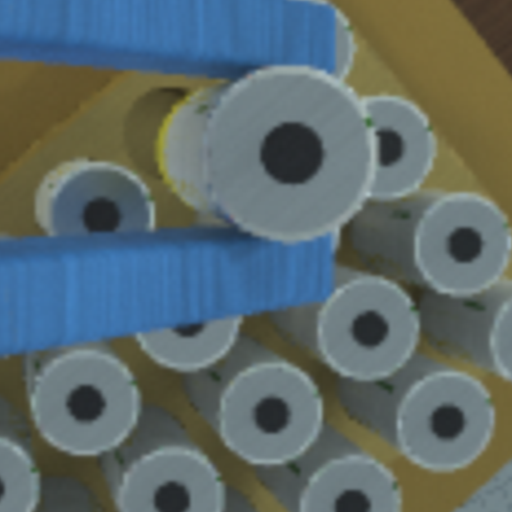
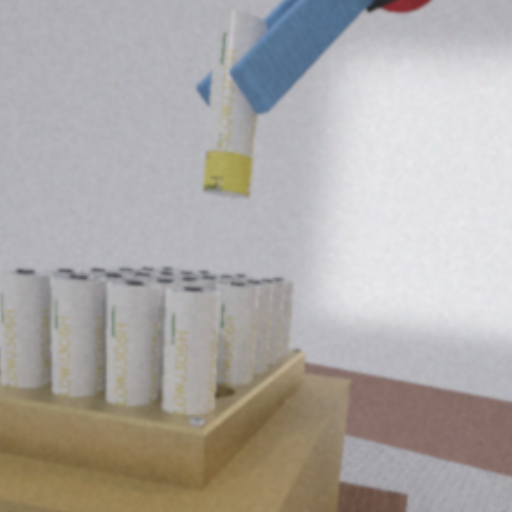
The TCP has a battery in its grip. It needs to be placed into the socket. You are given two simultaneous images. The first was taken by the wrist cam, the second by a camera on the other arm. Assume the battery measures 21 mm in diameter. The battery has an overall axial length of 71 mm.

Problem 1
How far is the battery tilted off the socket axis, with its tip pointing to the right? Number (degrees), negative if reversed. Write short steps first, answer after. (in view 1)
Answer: Tip at [219, 150]
50 mm back along its center line: [265, 152]
If it were straight, that would be at [283, 150]
The difference has a component of 18.5 px to the left
At about 7.49 px/mm, that's 18.5 / 7.49 = 2.5 mm
Its tail end leans asin(2.5 / 50) = 3° that way, so its tip points to the right
Answer: +3

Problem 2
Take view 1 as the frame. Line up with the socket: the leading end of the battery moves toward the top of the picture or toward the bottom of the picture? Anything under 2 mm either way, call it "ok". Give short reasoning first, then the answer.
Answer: Tip at [219, 150], socket at [170, 133]
Gap along the axis ≈ 88.8 mm
Pushed straight in, it lands at [153, 149]
Its miss has a component of 16.3 px toward the bottom of the picture
Scale that way ≈ 4.38 px/mm
Offset = 16.3 / 4.38 = 3.7 mm
Answer: up
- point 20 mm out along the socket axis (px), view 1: [182, 132]
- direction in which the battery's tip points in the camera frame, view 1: [-0.12, 0.01, 0.99]
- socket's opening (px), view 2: [212, 391]
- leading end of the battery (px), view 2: [226, 194]
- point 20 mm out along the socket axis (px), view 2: [214, 349]
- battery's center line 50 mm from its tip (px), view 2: [237, 73]
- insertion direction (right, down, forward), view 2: [-0.08, 0.98, 0.20]
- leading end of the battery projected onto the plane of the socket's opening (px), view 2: [216, 388]
